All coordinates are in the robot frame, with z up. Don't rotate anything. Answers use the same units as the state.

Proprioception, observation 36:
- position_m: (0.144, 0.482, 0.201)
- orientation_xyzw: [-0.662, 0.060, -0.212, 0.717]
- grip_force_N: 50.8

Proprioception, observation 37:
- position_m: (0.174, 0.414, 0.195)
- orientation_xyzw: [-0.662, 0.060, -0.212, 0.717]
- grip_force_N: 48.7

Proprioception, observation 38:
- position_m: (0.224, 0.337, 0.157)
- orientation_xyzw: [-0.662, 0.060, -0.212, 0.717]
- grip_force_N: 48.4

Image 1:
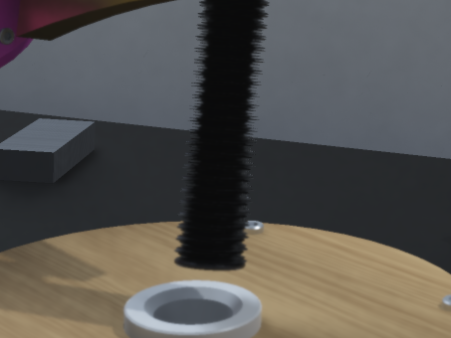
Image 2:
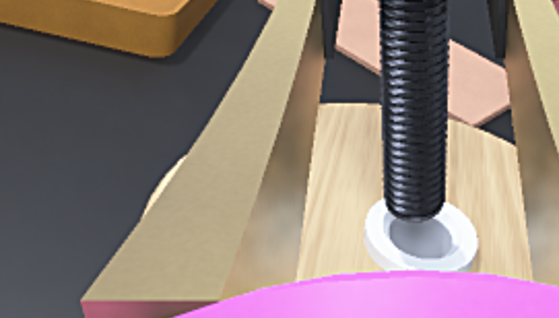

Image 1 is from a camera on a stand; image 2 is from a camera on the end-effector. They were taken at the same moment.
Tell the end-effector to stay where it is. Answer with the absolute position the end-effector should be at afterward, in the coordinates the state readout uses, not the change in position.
(0.224, 0.337, 0.157)
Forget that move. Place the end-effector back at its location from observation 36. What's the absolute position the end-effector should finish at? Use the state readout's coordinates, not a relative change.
(0.144, 0.482, 0.201)
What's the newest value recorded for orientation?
[-0.662, 0.060, -0.212, 0.717]
